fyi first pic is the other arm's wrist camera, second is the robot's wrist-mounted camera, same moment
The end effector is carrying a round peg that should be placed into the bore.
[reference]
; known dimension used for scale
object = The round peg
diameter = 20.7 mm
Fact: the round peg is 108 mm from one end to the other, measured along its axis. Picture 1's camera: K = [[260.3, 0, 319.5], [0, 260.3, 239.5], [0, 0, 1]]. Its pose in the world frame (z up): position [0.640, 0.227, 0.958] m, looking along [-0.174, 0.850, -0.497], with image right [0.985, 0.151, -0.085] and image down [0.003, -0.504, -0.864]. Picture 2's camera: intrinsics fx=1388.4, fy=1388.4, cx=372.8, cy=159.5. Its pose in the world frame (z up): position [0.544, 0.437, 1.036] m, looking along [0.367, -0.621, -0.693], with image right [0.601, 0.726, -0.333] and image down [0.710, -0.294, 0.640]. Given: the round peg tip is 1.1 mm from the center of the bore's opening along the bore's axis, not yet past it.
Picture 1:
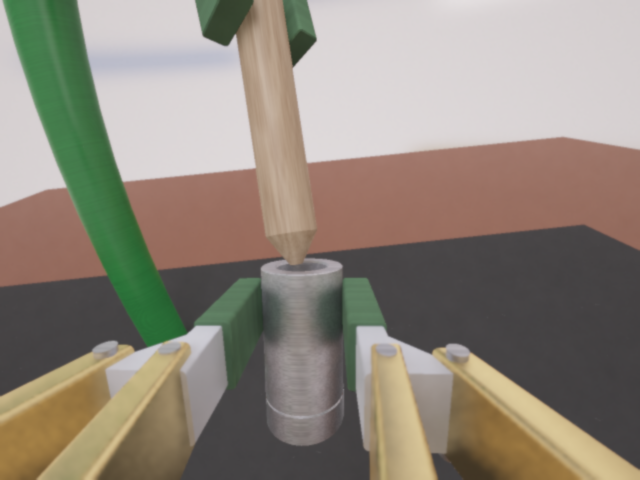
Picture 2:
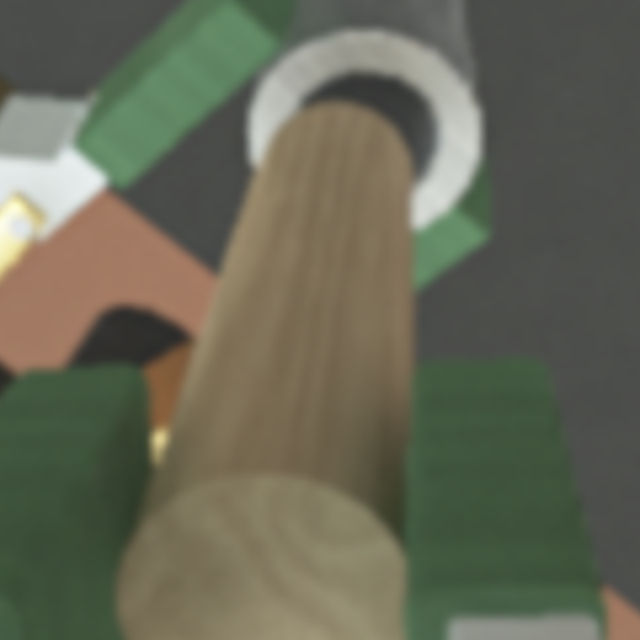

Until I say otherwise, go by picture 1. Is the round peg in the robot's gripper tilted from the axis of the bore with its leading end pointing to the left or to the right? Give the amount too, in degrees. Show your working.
Leading end at (296, 264)
50 mm back along its center line: (278, 142)
If it were straight, that would be at (293, 135)
The difference has a component of 15.9 px to the left
At about 2.55 px/mm, that's 15.9 / 2.55 = 6.2 mm
Its rear end leans asin(6.2 / 50) = 7° that way, so its leading end points to the right
Answer: 7° right

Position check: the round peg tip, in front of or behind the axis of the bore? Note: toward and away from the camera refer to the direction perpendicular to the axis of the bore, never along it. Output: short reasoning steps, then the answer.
Picture 1: leading end at (296, 264), bore at (302, 265)
Picture 2: leading end at (340, 149), bore at (365, 140)
Let g be the gap along the axis, d the offset away from picture 1's camera, and s the offset to the right in picture 1
s ≈ -2.3 mm
In picture 1 it looks 0.6 mm out along the axis: 0.98 g + 0.2 d = 0.6
In picture 2 it looks 1.3 mm out along the axis: 0.45 g - 0.71 d + 0.54 s = 1.3
Solving: g = 1.2 mm, d = -2.8 mm
Answer: in front

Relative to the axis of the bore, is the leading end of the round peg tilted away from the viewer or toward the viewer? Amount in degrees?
7° toward
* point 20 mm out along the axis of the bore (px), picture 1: (300, 217)
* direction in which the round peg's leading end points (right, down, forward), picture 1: [0.15, 0.99, -0.01]
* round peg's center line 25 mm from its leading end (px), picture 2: (330, 207)
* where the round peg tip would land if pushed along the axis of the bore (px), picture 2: (340, 146)
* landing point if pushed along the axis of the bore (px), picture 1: (296, 266)

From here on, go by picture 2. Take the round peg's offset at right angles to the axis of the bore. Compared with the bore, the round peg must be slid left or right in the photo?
Right

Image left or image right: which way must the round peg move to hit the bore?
Image right

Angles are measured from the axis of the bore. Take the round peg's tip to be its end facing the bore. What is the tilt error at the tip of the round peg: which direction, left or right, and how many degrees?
Right, 2°

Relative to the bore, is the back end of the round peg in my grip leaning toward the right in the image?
No

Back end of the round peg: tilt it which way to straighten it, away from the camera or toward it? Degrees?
Away from the camera, 10°

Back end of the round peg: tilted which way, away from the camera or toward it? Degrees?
Toward the camera, 10°
